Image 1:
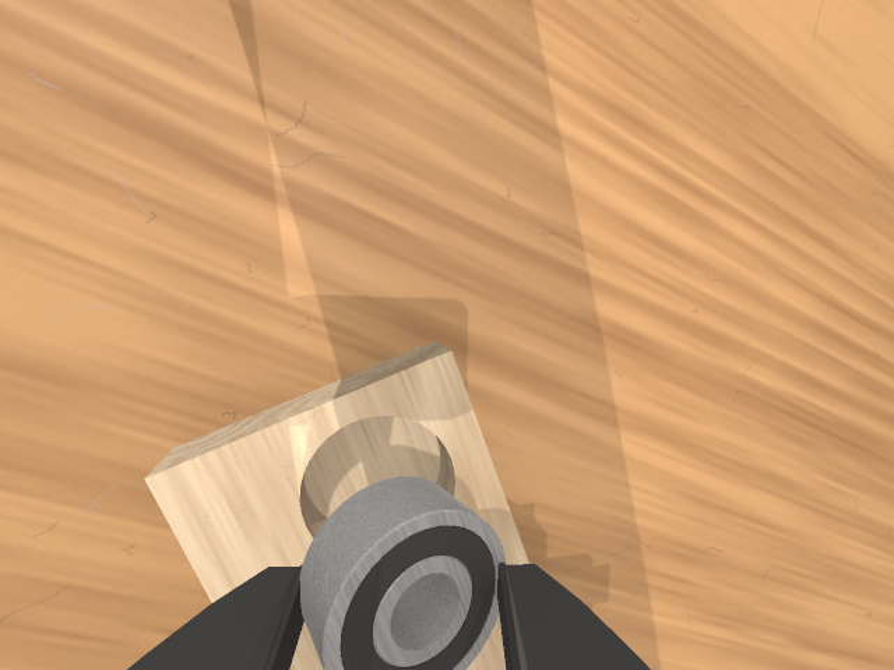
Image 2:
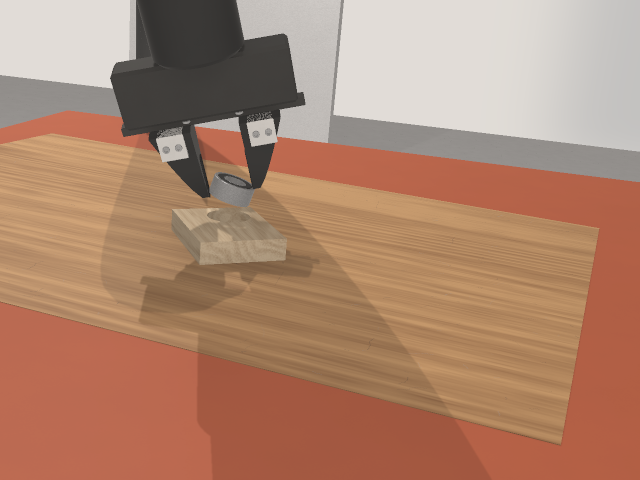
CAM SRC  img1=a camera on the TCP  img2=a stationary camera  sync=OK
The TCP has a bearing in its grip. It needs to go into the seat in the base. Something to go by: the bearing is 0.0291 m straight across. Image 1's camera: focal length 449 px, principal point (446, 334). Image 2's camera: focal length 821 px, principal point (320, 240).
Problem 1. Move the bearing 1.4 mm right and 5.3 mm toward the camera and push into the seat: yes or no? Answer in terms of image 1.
No. Swing the bearing's tail end 16° left and 4° toward the camera, pivoting on its leading end. Then make that move, and slide it straight in.
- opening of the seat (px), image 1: (380, 490)
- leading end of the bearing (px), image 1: (389, 563)
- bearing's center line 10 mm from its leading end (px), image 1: (417, 600)
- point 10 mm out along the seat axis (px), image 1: (387, 516)
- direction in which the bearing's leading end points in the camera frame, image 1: [-0.52, -0.11, 0.85]
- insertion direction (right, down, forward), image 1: [-0.25, -0.11, 0.96]
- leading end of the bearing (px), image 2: (228, 197)
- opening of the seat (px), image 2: (228, 216)
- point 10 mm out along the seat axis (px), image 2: (229, 202)
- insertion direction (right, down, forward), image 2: [-0.09, 0.95, 0.30]
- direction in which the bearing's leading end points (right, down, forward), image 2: [-0.37, 0.89, 0.28]
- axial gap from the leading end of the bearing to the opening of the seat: 14.6 mm
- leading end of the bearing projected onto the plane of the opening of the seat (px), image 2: (227, 218)
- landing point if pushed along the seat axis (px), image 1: (379, 518)

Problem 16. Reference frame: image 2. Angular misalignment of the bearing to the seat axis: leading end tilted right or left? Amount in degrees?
left, 17°

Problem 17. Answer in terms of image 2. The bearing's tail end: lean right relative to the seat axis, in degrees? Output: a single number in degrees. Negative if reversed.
17

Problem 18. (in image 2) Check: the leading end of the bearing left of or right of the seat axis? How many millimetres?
left, 0.6 mm
